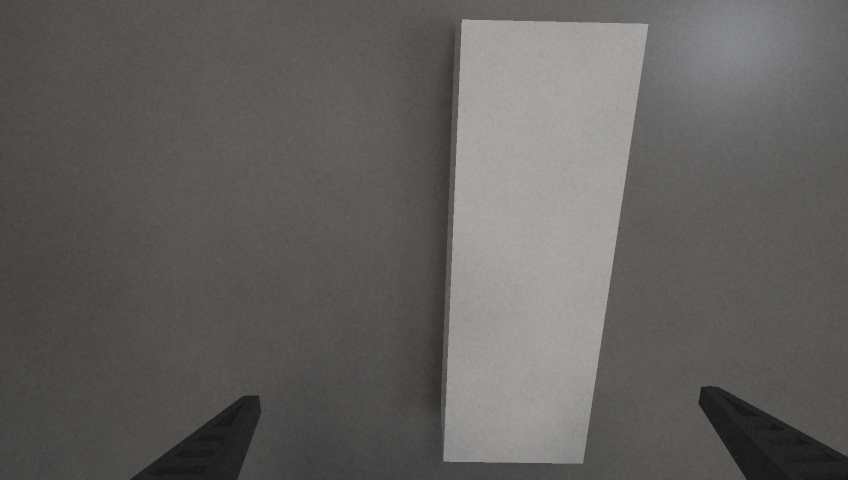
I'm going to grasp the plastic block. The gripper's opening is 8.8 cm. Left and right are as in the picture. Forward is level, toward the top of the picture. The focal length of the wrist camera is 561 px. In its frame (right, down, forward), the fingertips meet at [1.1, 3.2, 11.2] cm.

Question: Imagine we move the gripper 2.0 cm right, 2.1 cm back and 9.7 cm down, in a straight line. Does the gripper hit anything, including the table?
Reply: Yes
